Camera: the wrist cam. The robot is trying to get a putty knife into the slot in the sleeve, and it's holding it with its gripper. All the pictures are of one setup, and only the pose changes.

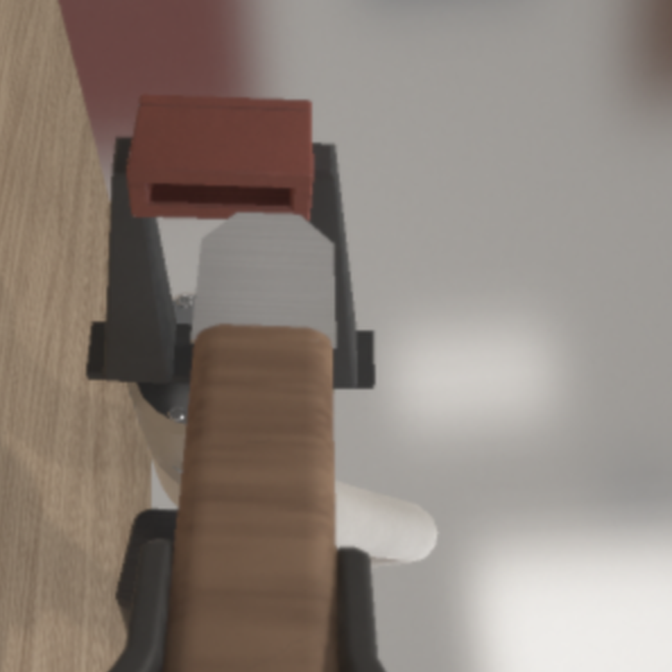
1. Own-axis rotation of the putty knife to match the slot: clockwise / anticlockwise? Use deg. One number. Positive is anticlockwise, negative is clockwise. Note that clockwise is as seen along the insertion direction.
0

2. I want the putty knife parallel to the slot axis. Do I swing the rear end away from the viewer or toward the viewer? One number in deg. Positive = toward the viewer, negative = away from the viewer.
1

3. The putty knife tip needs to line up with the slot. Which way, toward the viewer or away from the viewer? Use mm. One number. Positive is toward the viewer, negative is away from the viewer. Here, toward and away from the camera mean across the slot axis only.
-3.0

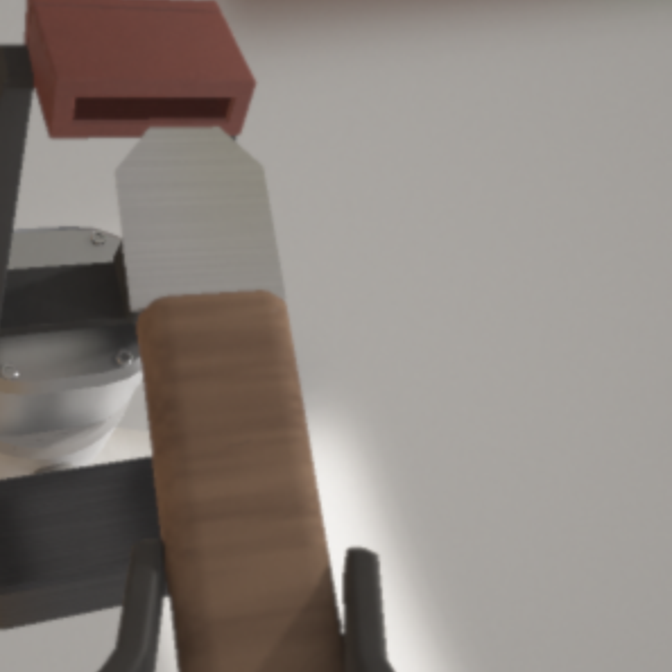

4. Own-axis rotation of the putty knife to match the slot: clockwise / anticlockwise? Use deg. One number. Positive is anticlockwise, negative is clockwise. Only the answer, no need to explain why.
-7

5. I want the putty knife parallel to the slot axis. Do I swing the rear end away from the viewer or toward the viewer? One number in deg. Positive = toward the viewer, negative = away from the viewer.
13

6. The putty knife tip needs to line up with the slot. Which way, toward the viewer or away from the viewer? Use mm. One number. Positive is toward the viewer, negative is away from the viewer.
-4.1
